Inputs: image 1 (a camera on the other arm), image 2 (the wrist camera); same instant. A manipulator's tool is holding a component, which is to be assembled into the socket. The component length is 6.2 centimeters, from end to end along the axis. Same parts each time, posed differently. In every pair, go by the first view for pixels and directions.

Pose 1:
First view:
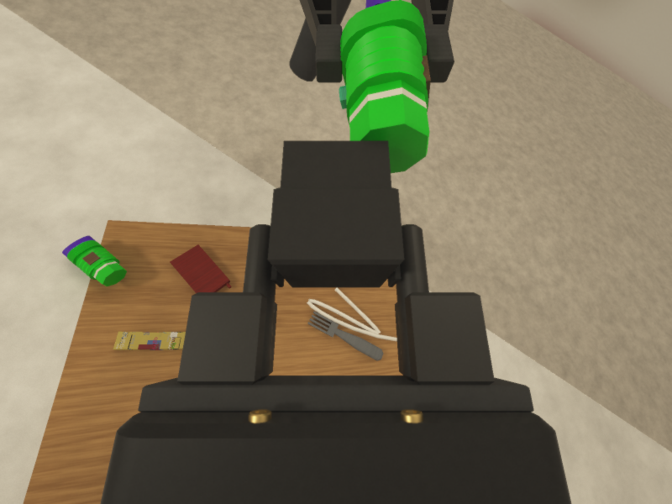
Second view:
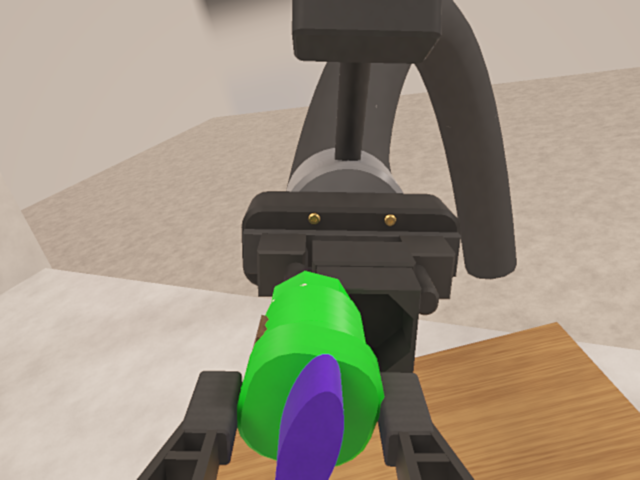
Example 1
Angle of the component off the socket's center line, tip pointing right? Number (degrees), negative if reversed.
0

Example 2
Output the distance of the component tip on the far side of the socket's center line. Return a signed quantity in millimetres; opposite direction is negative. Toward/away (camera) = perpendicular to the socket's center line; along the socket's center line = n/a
-7.0

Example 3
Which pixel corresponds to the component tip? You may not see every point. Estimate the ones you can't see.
[389, 152]

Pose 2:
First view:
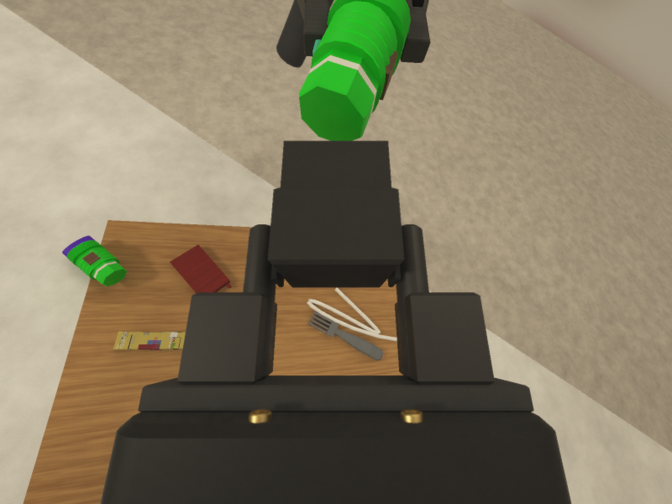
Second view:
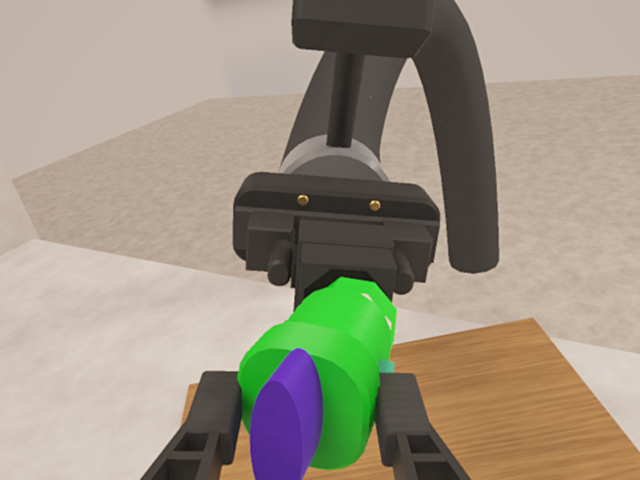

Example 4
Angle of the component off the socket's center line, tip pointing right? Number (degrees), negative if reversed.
-20

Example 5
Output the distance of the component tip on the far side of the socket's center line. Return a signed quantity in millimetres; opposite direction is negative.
-6.8

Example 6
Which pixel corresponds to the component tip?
[330, 118]
